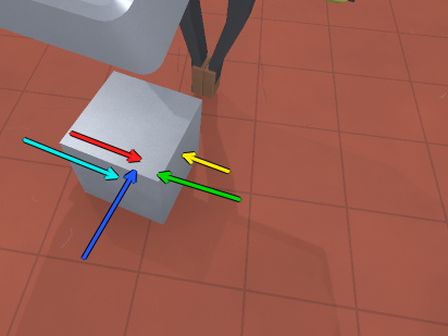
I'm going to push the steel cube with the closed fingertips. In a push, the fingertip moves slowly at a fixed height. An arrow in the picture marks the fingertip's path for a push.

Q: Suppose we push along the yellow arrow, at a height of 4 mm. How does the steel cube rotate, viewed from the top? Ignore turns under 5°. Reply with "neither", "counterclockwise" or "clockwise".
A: counterclockwise
